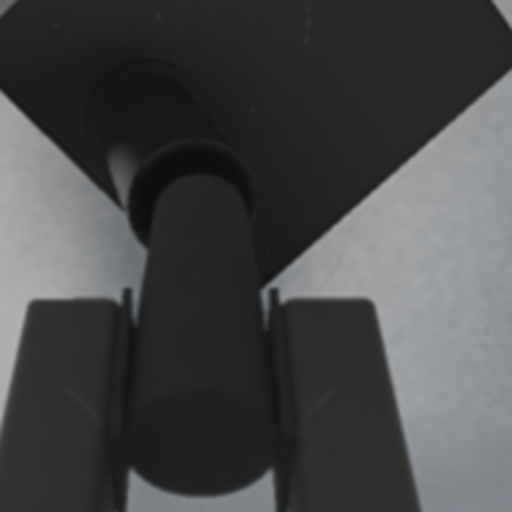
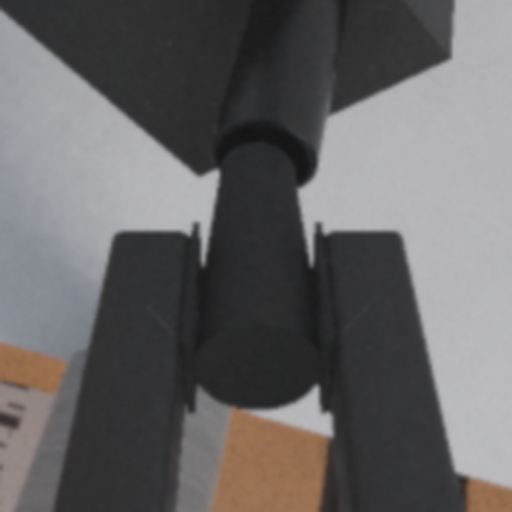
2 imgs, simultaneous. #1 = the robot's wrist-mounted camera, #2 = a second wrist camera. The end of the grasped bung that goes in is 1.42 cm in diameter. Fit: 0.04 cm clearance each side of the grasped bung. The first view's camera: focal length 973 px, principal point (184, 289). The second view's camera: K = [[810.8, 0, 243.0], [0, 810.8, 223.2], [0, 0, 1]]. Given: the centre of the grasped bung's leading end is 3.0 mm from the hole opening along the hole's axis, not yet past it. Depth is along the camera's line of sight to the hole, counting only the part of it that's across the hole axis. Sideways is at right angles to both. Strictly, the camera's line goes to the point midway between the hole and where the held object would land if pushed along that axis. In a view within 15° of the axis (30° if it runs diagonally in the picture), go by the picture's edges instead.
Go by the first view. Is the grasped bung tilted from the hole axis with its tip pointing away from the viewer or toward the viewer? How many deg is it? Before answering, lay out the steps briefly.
Tip at (200, 213)
30 mm back along its center line: (200, 374)
If it were straight, that would be at (255, 311)
The difference has a component of 35.4 px away from the viewer
At about 8.54 px/mm, that's 35.4 / 8.54 = 4.1 mm
Its rear end leans asin(4.1 / 30) = 8° that way, so its tip points toward the viewer
=> 8° toward
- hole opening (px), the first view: (193, 204)
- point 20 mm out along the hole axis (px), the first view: (224, 262)
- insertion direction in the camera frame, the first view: [-0.17, -0.40, 0.90]
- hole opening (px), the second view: (263, 160)
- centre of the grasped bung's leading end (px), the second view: (257, 173)
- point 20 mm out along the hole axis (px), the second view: (238, 263)
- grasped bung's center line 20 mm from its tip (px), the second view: (257, 257)
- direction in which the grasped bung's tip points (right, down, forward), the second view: [0.01, -0.62, 0.78]
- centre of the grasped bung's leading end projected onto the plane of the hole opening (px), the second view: (260, 159)
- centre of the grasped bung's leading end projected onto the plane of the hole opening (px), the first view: (196, 205)

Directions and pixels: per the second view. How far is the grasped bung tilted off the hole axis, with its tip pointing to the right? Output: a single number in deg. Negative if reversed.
-8
